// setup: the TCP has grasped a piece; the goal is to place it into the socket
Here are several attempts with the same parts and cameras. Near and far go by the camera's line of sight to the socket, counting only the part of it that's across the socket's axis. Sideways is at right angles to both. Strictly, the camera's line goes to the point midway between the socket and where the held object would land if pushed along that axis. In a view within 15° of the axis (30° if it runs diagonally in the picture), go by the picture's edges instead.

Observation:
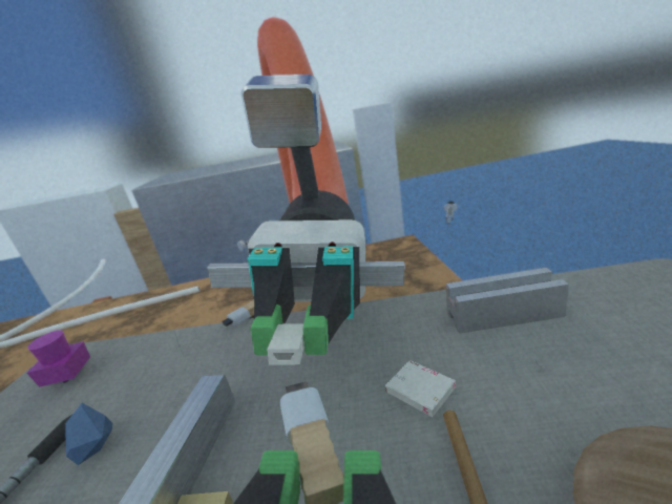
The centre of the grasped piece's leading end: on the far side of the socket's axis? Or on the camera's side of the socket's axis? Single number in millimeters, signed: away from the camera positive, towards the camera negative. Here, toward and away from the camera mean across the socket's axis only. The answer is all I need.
4
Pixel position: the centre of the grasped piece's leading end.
(296, 387)
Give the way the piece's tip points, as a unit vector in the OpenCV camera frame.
[-0.31, -0.36, 0.88]

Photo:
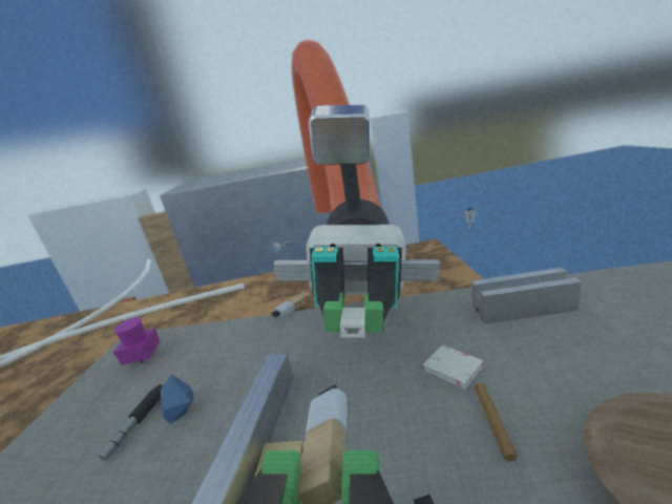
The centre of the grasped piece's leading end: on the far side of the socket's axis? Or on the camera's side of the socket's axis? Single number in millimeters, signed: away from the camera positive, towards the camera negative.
2
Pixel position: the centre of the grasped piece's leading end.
(329, 391)
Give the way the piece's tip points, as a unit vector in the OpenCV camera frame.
[0.02, -0.28, 0.96]

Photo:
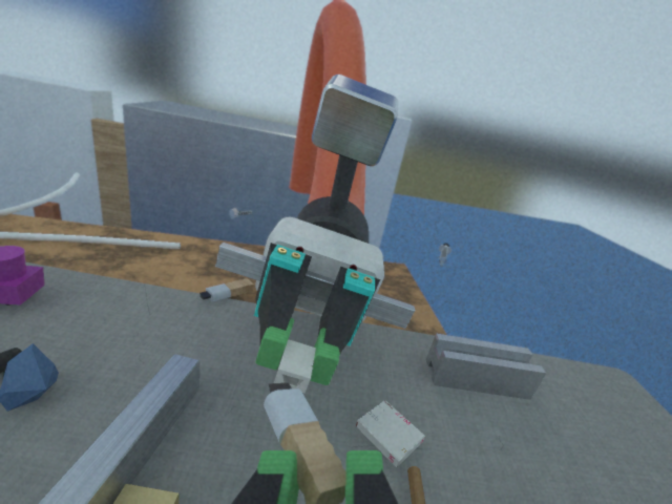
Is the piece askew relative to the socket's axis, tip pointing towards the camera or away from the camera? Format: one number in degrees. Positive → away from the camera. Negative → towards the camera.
-0.4
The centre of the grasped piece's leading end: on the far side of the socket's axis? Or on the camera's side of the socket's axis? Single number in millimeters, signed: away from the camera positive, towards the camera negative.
0
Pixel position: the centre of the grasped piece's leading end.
(277, 386)
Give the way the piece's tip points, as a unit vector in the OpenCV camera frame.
[-0.50, -0.41, 0.77]

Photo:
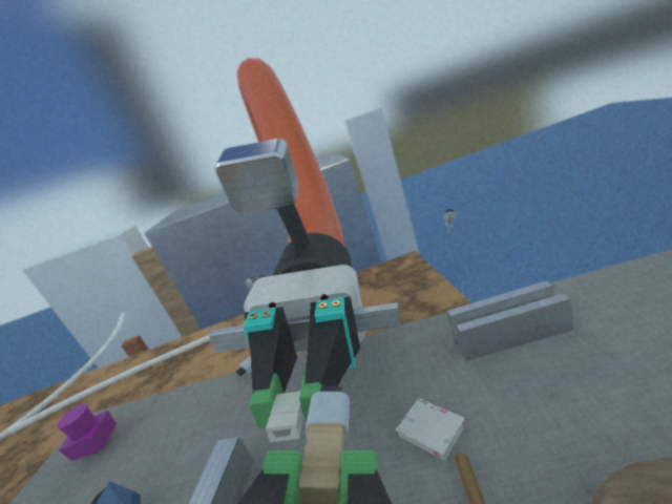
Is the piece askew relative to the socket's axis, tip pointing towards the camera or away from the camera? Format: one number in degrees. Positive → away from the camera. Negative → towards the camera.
-0.9
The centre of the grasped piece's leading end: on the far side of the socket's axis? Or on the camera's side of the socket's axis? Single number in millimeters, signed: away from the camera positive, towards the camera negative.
-28
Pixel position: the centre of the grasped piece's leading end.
(331, 389)
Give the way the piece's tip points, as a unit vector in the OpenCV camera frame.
[0.04, -0.30, 0.95]

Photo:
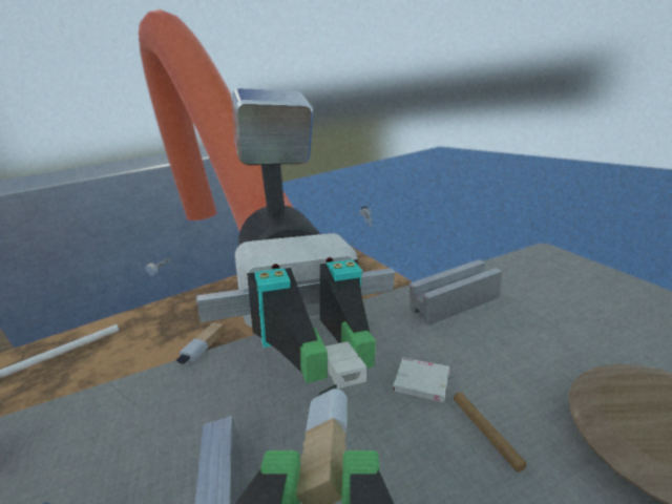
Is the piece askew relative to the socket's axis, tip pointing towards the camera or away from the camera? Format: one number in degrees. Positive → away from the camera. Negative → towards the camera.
9.7
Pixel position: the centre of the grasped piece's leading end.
(329, 391)
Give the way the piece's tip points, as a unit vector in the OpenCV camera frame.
[0.02, -0.28, 0.96]

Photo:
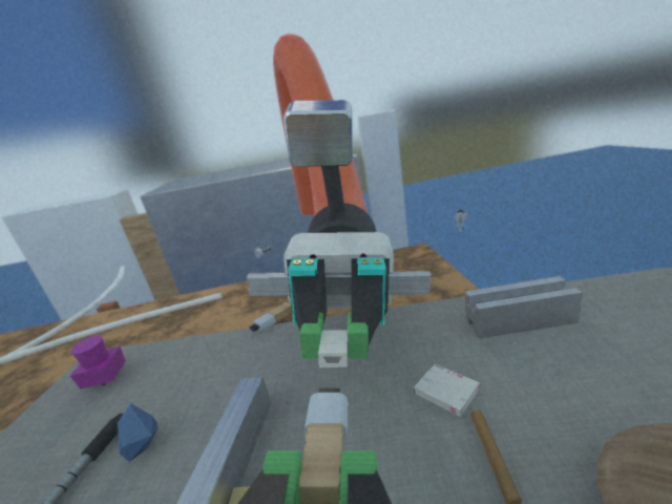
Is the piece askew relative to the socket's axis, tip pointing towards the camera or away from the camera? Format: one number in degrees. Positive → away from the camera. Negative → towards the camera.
0.0
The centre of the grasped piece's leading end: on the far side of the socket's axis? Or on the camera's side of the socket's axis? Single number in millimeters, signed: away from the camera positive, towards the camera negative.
0
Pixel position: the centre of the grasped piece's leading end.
(329, 391)
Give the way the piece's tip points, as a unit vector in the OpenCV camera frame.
[0.02, -0.28, 0.96]

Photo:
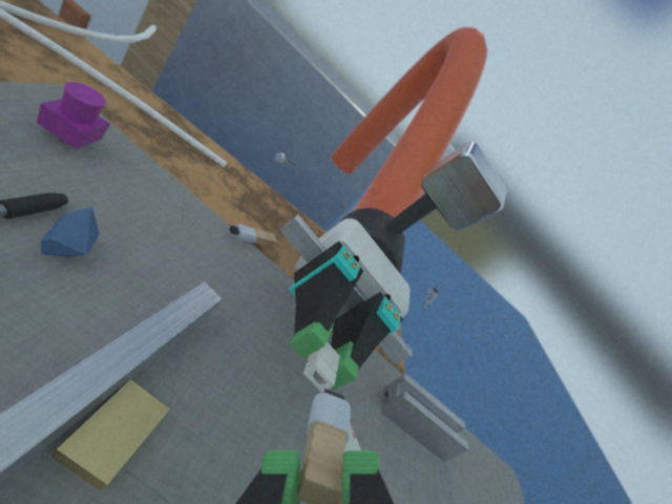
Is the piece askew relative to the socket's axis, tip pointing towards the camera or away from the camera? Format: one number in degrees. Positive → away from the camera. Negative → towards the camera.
7.3
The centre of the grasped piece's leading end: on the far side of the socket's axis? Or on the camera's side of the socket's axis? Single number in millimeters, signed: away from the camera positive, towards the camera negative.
-7
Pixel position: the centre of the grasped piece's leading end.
(333, 395)
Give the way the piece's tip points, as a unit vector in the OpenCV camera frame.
[0.05, -0.23, 0.97]

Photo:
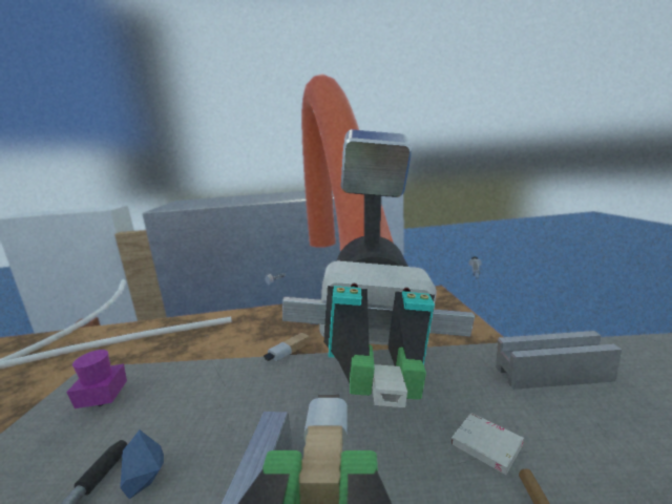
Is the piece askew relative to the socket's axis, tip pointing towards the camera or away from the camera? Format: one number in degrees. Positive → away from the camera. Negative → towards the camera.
-1.3
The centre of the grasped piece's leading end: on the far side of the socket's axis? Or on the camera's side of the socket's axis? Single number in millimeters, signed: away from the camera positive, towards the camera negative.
-6
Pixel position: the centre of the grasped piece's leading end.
(329, 398)
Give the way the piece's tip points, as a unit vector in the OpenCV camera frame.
[0.01, -0.19, 0.98]
